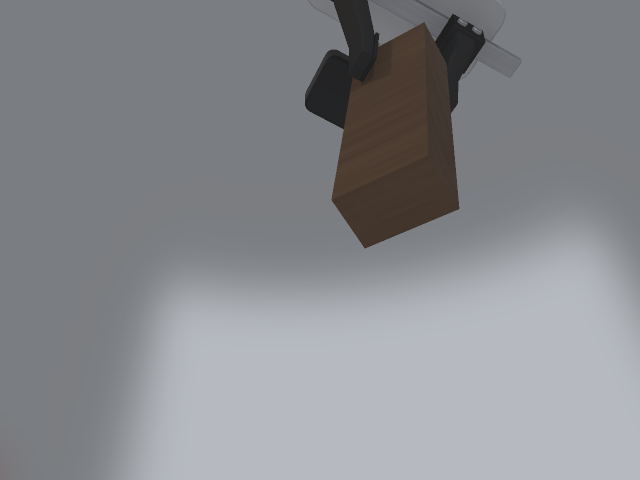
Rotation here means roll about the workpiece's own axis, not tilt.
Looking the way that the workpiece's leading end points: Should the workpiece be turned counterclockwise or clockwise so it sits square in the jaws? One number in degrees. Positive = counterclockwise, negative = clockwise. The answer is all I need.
-31.4

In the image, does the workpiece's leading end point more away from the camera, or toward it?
Toward

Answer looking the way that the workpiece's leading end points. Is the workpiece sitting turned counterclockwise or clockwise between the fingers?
Counterclockwise

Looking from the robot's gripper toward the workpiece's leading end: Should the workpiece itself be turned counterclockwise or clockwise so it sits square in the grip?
Clockwise
